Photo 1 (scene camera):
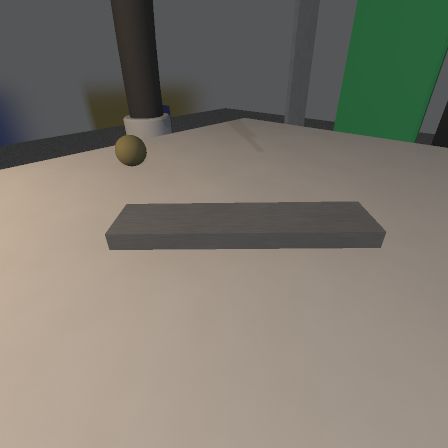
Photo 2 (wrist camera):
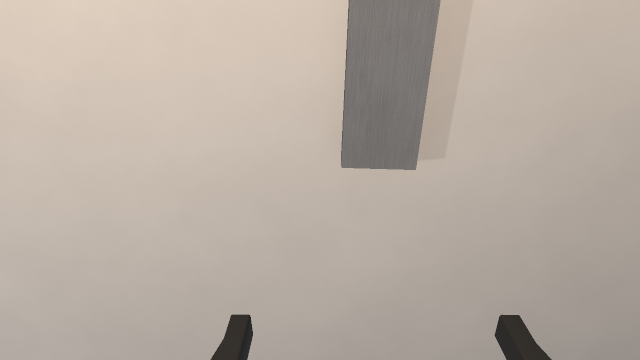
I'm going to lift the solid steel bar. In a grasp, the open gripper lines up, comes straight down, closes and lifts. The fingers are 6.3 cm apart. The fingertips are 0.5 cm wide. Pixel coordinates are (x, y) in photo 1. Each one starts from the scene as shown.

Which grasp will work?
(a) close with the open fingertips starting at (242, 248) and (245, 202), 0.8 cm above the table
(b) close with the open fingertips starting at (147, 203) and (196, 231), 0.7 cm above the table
(a)
